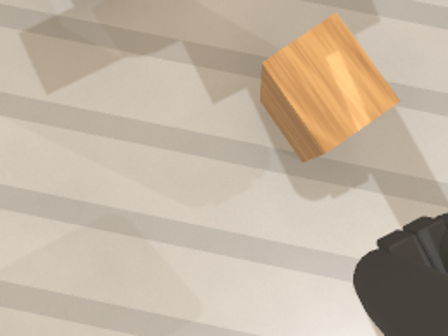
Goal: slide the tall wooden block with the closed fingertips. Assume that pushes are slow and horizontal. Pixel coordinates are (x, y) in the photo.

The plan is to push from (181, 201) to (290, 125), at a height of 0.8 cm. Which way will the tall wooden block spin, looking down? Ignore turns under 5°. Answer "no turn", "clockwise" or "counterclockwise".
no turn
